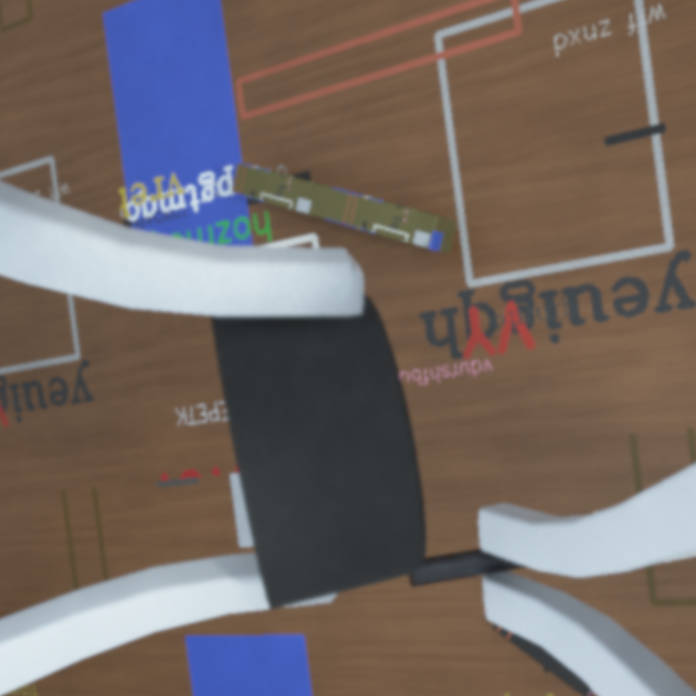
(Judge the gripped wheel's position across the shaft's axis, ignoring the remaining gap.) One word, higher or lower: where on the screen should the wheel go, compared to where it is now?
lower
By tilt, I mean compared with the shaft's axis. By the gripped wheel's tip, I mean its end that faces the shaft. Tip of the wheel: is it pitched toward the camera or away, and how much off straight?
Toward, 4°
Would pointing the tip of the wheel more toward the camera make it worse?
Yes
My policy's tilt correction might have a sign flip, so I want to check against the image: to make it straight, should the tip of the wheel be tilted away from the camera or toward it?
The tip should be tilted away from the camera.
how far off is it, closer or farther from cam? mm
closer, 19.8 mm
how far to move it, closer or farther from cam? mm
farther, 19.8 mm
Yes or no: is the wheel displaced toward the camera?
Yes
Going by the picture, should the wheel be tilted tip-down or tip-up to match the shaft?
tip-down
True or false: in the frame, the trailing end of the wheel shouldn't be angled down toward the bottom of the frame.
True
